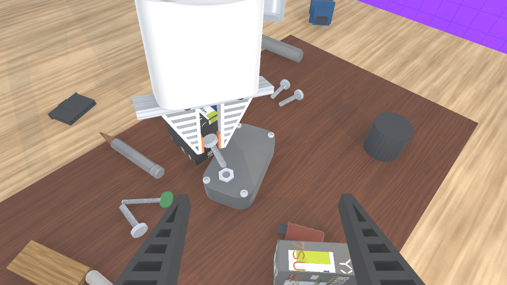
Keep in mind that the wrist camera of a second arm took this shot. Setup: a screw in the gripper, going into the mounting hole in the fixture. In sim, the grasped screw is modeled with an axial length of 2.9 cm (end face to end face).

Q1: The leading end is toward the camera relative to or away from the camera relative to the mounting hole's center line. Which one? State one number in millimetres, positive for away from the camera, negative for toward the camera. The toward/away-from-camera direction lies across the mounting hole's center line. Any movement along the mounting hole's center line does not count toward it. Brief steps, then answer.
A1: Leading end at (223, 165), mounting hole at (226, 174)
Gap along the axis ≈ 6.3 mm
Pushed straight in, it lands at (224, 169)
Its miss has a component of 4.8 px away from the camera
Scale that way ≈ 1.03 px/mm
Offset = 4.8 / 1.03 = 4.7 mm
Final answer: 4.7
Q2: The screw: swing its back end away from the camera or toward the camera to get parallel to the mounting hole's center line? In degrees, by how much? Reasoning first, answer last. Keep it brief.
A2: Leading end at (223, 165)
20 mm back along its center line: (213, 147)
If it were straight, that would be at (221, 150)
The difference has a component of 4.5 px away from the camera
At about 1.04 px/mm, that's 4.5 / 1.04 = 4.3 mm
Its back end leans asin(4.3 / 20) = 12° that way, so its leading end points toward the camera
Final answer: Toward, 12°
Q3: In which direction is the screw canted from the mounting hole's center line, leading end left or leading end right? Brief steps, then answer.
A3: Leading end at (223, 165)
20 mm back along its center line: (213, 147)
If it were straight, that would be at (221, 150)
The difference has a component of 7.4 px left
At about 1.34 px/mm, that's 7.4 / 1.34 = 5.5 mm
Its back end leans asin(5.5 / 20) = 16° that way, so its leading end points right
Final answer: Right
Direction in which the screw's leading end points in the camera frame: [0.31, 0.72, 0.62]
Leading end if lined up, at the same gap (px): (225, 170)
